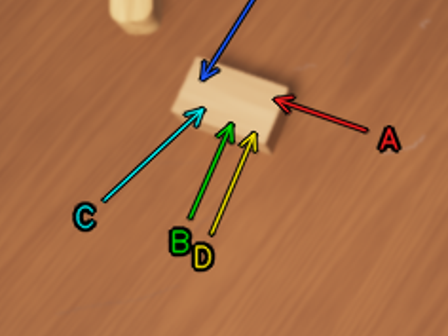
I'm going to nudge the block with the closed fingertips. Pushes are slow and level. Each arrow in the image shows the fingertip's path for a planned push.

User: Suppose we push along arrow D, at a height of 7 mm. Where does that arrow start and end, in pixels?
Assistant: From (211, 233) to (254, 134)

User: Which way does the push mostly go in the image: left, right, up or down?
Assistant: up

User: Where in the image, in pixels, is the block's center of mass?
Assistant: (235, 107)

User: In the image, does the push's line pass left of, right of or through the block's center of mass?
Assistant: Right of it

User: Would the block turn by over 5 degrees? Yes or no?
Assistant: Yes
